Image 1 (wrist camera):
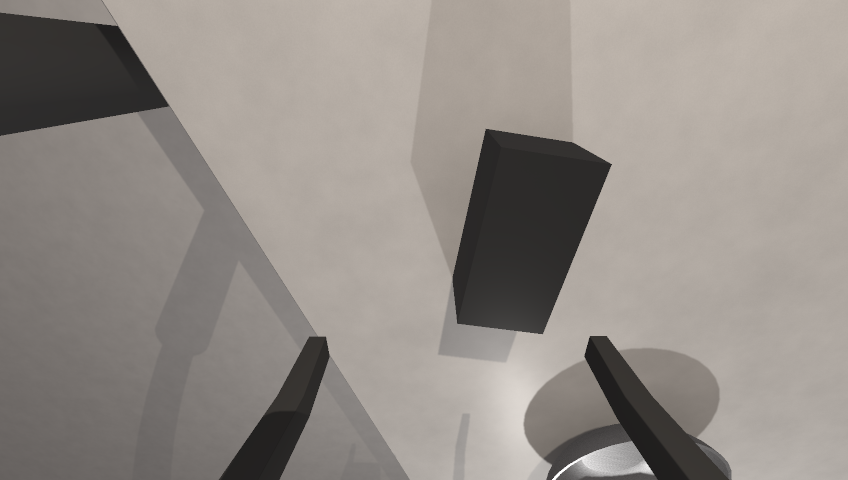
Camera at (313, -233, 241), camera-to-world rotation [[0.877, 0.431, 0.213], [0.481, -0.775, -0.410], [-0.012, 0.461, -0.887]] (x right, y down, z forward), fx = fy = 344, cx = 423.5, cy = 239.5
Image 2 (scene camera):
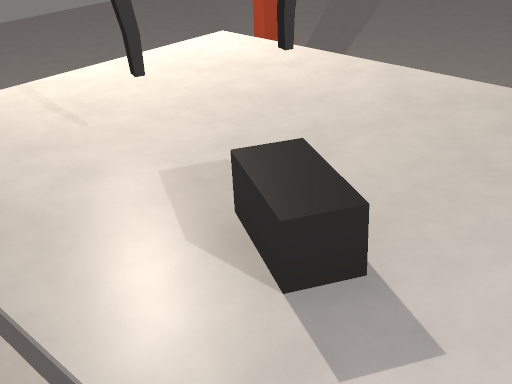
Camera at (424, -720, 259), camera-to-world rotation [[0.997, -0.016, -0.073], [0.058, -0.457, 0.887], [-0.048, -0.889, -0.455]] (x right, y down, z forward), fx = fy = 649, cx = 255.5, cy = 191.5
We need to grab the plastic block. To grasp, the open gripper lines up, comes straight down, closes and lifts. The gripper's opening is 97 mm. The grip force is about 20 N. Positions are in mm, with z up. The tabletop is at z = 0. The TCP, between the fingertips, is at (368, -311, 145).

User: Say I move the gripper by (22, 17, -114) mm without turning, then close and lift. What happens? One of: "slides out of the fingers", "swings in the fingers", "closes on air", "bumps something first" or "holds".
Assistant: bumps something first

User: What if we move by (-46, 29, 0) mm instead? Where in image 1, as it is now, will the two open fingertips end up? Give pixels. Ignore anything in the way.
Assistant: (224, 234) and (533, 232)

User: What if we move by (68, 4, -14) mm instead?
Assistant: (480, 373) and (697, 373)
